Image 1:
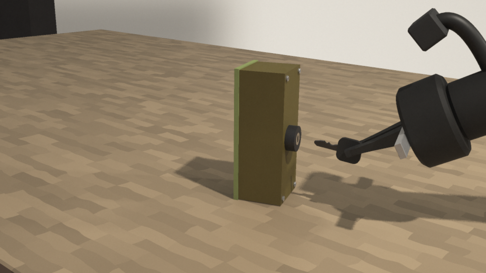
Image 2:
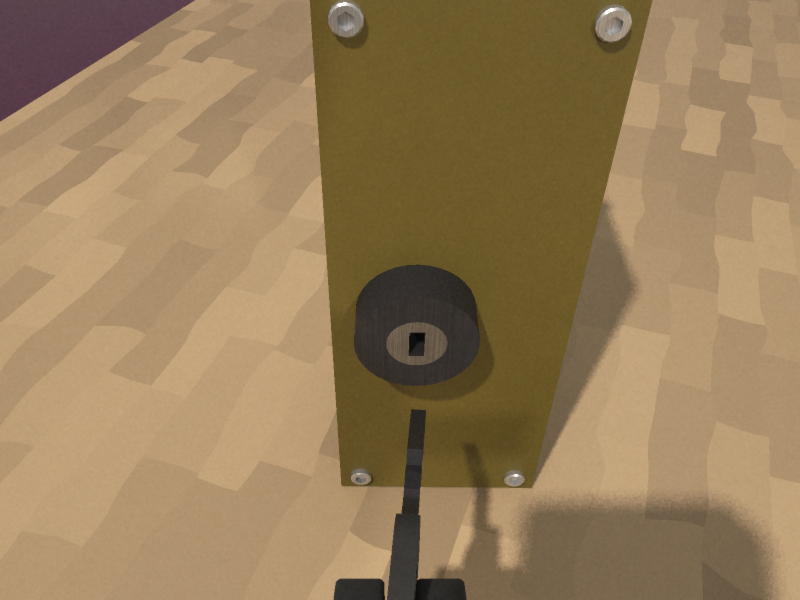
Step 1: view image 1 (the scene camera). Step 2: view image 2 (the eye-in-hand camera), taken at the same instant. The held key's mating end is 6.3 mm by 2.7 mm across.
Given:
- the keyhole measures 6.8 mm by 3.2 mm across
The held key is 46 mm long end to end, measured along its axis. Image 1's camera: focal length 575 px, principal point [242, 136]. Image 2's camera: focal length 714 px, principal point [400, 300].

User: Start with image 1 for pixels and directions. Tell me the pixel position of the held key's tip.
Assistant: [314, 141]

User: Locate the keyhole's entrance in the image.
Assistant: [297, 138]

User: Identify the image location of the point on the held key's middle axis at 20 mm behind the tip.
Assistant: [334, 146]

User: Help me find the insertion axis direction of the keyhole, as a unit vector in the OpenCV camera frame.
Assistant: [-0.93, -0.12, 0.34]

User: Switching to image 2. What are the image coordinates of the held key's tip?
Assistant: [418, 412]

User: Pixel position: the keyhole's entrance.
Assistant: [416, 344]

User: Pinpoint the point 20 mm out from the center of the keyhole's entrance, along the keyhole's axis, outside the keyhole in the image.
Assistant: [418, 423]

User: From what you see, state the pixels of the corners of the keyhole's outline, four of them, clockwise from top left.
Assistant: [409, 332], [425, 332], [424, 355], [408, 355]

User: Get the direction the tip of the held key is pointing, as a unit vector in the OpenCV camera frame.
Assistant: [0.09, -0.74, 0.66]

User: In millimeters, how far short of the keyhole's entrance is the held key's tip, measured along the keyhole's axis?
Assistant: 17.0 mm

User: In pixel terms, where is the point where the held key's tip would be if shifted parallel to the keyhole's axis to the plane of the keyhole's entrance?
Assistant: [416, 346]

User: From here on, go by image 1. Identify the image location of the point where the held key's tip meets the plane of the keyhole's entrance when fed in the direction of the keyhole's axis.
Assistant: [297, 139]

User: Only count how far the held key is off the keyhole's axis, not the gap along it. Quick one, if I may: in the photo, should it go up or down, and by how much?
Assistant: Up, 0.7 mm

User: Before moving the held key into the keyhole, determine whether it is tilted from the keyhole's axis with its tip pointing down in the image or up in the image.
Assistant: Up

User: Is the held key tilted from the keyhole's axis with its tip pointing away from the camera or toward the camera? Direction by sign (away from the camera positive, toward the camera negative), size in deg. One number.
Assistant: 3

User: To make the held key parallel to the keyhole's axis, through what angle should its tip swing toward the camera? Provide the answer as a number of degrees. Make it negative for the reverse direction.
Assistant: 3

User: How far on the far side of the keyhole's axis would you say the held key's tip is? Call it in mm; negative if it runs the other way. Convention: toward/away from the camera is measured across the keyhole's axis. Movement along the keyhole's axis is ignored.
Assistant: 0.3
